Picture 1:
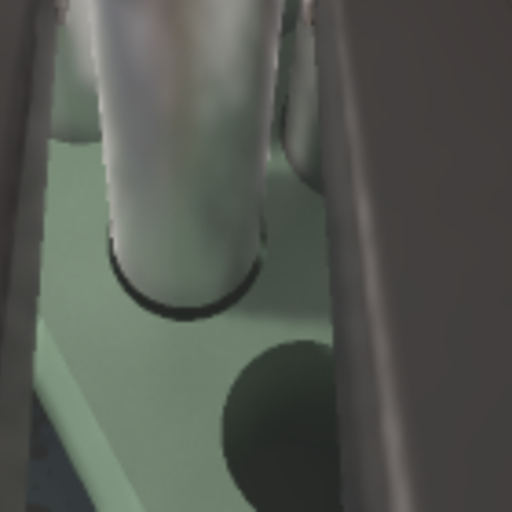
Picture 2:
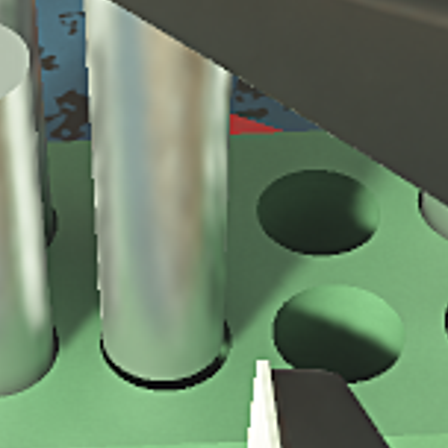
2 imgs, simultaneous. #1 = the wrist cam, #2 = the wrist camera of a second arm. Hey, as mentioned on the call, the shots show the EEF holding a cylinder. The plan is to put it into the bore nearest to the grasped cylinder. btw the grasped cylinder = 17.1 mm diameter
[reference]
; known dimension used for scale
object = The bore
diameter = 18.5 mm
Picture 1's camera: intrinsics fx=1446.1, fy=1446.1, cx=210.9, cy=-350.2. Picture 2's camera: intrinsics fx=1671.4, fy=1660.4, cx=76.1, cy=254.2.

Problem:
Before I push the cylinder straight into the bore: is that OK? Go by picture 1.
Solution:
Yes. It's lined up and straight, so slide it straight in.
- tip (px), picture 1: [186, 230]
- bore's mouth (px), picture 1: [186, 238]
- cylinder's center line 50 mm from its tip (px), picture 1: [186, 21]
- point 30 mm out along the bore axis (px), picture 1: [187, 126]
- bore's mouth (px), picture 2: [165, 340]
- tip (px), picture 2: [162, 333]
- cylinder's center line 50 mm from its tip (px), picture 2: [159, 60]
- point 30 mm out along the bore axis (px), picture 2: [164, 188]
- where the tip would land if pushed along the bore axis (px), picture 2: [162, 339]
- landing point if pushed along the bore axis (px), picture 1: [186, 234]
